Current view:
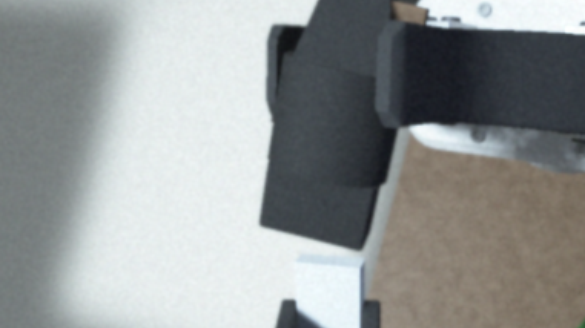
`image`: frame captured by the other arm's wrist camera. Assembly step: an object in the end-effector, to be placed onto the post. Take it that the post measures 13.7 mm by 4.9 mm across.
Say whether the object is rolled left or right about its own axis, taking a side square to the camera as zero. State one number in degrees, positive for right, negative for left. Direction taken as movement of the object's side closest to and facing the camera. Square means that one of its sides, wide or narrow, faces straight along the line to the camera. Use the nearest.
-10
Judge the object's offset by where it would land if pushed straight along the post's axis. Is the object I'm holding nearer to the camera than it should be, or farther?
It's nearer than it should be.
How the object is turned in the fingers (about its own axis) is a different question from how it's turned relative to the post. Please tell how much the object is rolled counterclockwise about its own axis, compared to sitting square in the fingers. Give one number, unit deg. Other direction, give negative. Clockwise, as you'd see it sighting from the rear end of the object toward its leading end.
+28
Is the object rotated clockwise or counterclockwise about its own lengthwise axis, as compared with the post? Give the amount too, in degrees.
2 degrees counterclockwise
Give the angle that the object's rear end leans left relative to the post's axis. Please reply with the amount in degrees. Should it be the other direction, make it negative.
-11
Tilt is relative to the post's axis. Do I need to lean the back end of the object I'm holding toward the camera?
No.
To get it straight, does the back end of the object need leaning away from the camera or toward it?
Away from the camera
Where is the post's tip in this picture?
(329, 260)
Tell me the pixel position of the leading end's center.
(315, 229)
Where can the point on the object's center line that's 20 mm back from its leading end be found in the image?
(335, 126)
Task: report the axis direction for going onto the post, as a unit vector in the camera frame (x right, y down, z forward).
[-0.02, 0.92, 0.40]
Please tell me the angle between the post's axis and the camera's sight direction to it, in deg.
66
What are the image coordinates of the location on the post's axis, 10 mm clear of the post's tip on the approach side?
(329, 214)
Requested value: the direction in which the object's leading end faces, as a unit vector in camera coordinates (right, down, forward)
[-0.21, 0.89, 0.40]
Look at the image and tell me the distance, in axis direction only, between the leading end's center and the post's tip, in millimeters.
10.2
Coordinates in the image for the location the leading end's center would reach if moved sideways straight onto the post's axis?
(329, 213)
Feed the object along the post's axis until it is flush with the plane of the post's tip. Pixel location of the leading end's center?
(317, 278)
